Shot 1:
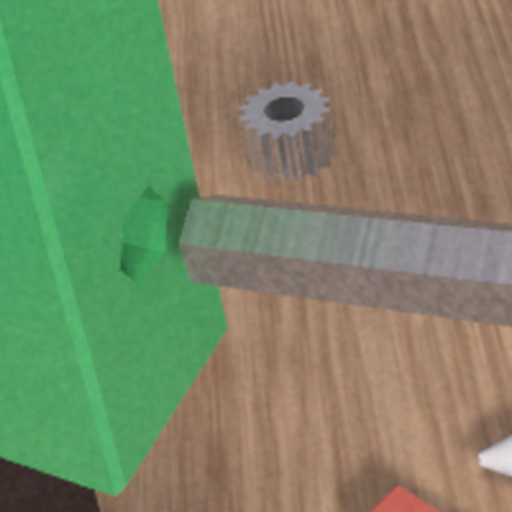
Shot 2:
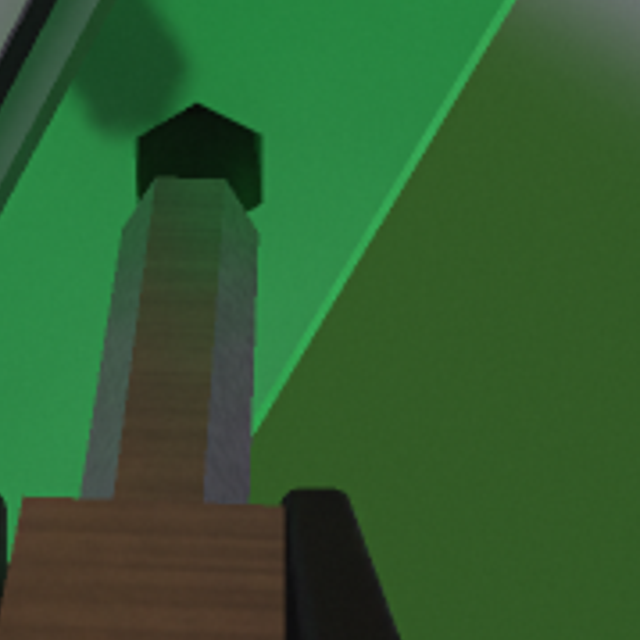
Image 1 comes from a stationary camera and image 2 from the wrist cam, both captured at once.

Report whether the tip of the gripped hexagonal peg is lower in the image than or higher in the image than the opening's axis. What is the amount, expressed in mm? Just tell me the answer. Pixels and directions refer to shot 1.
higher, 2 mm
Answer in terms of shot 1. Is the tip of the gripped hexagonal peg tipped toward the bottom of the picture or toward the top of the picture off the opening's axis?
down
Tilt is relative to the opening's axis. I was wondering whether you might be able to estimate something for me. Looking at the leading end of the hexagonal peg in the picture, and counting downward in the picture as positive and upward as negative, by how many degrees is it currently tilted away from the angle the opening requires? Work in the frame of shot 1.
+5°
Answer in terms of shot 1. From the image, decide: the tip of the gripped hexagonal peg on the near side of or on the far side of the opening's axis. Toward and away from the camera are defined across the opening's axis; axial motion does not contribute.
near side
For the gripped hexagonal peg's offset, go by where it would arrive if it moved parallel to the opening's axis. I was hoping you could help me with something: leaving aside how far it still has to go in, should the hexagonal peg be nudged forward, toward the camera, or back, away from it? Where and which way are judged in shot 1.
back
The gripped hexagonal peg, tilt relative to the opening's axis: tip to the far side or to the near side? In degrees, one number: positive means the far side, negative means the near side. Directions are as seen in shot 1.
+6
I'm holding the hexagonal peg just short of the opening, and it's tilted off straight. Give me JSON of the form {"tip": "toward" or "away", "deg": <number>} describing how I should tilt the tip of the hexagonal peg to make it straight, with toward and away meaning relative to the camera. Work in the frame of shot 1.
{"tip": "toward", "deg": 6}
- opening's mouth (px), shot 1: (144, 235)
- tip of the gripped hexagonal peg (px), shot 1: (204, 237)
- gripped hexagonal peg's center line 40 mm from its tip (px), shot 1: (496, 272)
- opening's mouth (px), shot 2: (199, 171)
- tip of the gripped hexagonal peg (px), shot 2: (190, 230)
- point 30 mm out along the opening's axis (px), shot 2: (206, 302)
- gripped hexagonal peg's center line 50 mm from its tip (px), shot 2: (155, 585)
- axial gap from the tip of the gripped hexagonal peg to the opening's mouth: 10 mm
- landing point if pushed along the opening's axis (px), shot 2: (188, 192)
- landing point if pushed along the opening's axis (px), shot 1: (141, 223)
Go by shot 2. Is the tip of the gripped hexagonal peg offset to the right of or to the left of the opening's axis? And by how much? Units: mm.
left, 1 mm
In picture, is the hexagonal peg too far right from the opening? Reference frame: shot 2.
No
